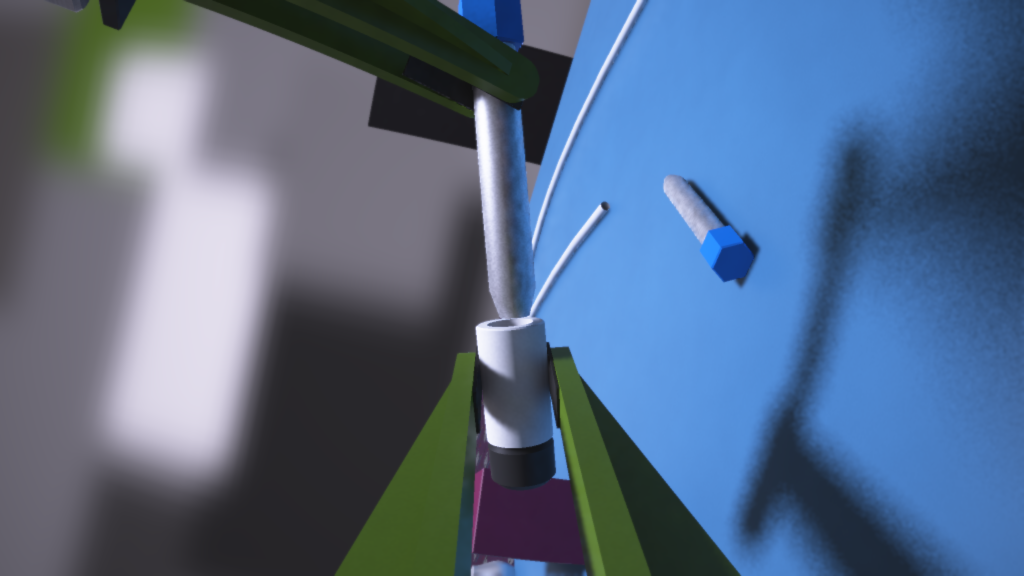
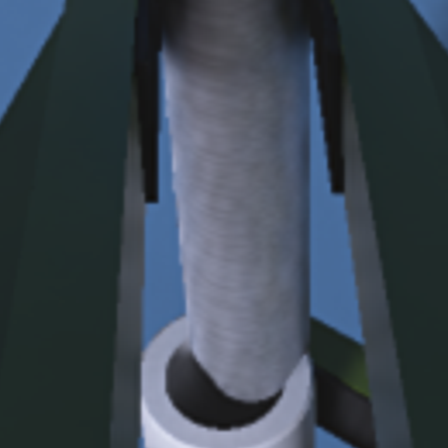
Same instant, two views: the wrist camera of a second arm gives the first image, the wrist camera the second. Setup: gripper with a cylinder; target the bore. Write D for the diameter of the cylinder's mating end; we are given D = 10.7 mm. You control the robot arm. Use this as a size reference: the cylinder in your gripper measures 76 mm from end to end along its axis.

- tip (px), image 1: [514, 316]
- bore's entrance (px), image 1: [510, 322]
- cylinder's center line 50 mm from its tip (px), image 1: [496, 100]
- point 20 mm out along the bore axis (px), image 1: [502, 237]
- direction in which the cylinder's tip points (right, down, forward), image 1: [0.08, 0.99, 0.10]
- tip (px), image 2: [251, 367]
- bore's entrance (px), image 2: [225, 377]
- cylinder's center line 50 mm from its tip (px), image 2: [234, 14]
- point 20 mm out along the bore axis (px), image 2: [215, 259]
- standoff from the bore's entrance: 1.8 mm
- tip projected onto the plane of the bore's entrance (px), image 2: [251, 377]
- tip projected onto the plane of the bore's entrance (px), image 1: [515, 323]
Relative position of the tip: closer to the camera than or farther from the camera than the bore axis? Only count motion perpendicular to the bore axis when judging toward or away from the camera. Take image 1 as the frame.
closer
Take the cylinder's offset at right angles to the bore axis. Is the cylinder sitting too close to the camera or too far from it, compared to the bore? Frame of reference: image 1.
Too close
